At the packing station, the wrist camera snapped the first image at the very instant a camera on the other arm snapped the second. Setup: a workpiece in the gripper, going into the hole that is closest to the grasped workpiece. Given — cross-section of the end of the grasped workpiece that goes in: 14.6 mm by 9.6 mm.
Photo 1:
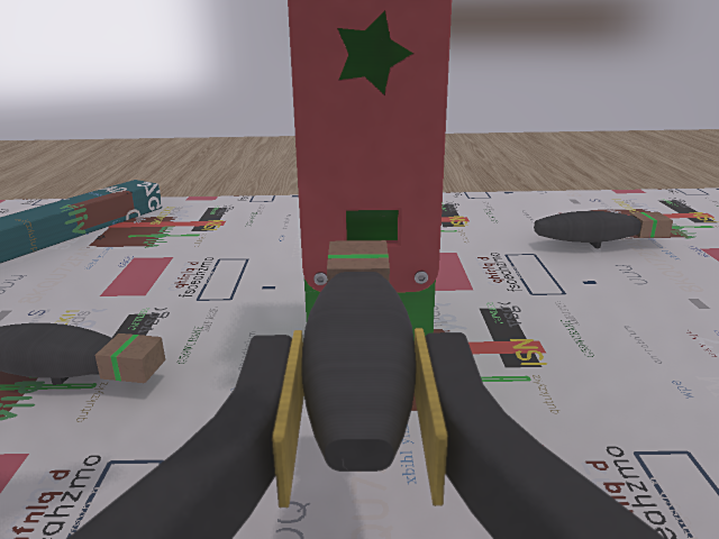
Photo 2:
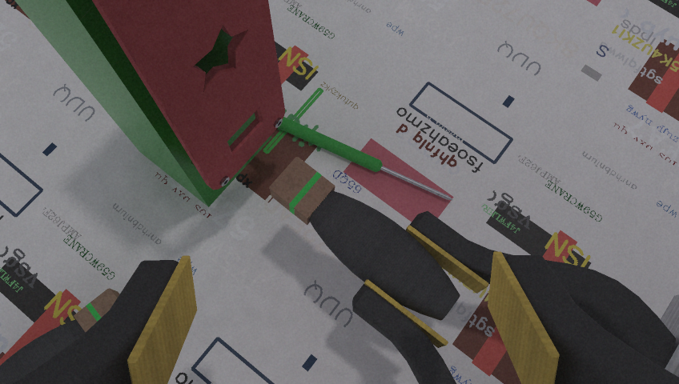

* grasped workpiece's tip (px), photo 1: (358, 256)
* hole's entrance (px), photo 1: (372, 227)
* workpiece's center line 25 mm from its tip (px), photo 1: (358, 304)
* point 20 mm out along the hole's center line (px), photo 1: (374, 253)
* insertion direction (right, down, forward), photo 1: [0.00, -0.40, 0.92]
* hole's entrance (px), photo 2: (245, 131)
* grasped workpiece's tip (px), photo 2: (283, 175)
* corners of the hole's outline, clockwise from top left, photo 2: (258, 109), (261, 122), (233, 153), (228, 141)
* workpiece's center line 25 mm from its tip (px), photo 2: (340, 220)
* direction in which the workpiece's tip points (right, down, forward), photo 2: [-0.78, -0.61, 0.13]
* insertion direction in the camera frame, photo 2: [-0.78, -0.59, 0.18]
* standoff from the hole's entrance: 21 mm
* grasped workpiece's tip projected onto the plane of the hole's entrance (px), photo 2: (237, 141)
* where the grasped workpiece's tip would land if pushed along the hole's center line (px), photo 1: (357, 230)
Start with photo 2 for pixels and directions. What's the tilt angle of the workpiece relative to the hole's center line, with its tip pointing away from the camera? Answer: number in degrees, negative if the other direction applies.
-2.7
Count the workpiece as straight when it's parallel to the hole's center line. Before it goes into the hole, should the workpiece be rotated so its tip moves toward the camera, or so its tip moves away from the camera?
It should be rotated so its tip moves away from the camera.
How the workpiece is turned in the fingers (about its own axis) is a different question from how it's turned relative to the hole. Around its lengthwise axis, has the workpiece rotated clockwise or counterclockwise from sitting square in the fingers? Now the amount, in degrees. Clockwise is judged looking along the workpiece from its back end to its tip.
0.0°
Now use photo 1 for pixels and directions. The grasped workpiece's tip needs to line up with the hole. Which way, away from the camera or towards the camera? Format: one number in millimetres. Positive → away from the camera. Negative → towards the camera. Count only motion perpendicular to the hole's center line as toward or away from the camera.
0
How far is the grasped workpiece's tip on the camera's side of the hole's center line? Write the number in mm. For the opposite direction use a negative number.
0
